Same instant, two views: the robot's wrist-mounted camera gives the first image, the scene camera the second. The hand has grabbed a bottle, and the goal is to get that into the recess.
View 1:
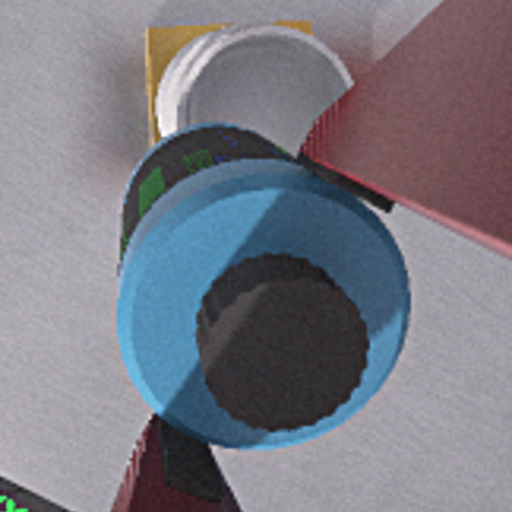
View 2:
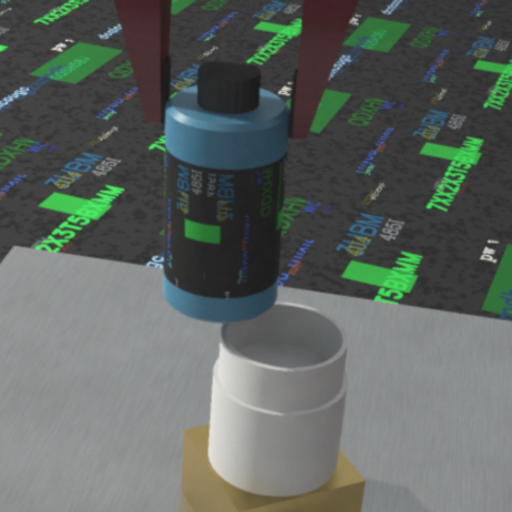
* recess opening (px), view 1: (270, 120)
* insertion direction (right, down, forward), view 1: [-0.13, -0.03, 0.99]
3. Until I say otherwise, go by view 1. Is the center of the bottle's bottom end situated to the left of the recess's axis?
yes
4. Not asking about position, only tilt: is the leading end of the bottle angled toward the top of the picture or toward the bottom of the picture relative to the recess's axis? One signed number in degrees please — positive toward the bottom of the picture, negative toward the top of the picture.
-1
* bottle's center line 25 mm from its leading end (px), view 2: (222, 238)
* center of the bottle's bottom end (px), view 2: (220, 296)
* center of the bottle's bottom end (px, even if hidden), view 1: (212, 211)
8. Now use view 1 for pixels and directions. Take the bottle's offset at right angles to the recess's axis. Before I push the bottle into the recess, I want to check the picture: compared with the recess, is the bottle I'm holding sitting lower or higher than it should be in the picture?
lower
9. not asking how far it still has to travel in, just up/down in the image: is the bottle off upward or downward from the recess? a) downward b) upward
a
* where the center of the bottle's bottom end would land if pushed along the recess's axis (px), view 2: (218, 320)
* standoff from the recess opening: 10.9 mm
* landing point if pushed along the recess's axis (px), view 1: (207, 202)
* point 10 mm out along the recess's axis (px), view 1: (278, 124)
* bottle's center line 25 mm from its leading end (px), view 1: (225, 235)
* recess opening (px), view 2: (284, 335)
